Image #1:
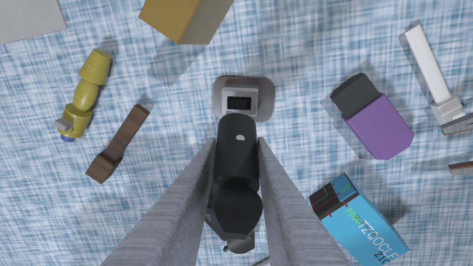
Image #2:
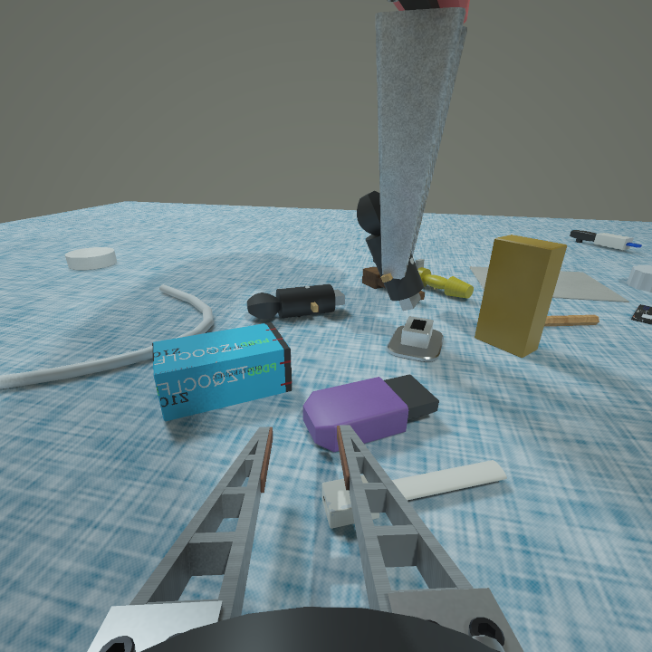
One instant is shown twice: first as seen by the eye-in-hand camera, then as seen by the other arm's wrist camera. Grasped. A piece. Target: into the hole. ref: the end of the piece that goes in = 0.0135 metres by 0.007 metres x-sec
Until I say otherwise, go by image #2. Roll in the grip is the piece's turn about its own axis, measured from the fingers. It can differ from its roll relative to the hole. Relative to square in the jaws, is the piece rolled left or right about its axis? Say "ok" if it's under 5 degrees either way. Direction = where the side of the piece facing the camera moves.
left
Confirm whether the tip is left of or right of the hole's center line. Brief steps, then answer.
Tip at (412, 304), hole at (418, 324)
Gap along the axis ≈ 11.9 mm
Pushed straight in, it lands at (409, 323)
Its miss has a component of 8.7 px left
Scale that way ≈ 1.71 px/mm
Offset = 8.7 / 1.71 = 5.1 mm
=> left
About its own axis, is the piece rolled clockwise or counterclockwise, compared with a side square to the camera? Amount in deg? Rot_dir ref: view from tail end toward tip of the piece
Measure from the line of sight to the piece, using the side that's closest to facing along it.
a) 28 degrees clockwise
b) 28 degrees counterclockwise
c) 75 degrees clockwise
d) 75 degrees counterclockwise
a
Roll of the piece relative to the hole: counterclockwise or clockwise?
clockwise
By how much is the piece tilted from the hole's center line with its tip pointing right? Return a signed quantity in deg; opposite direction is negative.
+26
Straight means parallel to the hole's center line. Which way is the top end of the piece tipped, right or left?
It's tipped left.
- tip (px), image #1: (237, 116)
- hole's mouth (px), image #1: (239, 103)
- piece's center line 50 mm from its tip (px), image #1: (235, 194)
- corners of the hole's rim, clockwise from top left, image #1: (227, 96), (251, 97), (250, 110), (227, 109)
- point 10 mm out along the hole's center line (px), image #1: (237, 107)
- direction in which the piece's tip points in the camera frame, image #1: [0.01, -0.71, 0.70]
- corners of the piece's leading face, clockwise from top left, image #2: (410, 300), (420, 298), (413, 308), (403, 310)
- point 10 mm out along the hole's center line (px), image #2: (420, 309)
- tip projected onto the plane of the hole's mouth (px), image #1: (238, 111)
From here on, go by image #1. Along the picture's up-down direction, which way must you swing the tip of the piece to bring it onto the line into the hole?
Downward
